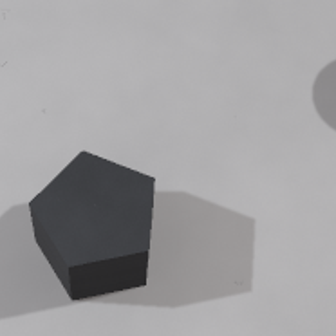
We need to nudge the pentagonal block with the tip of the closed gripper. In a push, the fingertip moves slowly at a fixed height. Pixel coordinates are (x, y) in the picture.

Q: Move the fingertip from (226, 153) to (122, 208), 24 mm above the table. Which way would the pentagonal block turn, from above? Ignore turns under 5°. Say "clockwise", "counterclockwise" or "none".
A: none
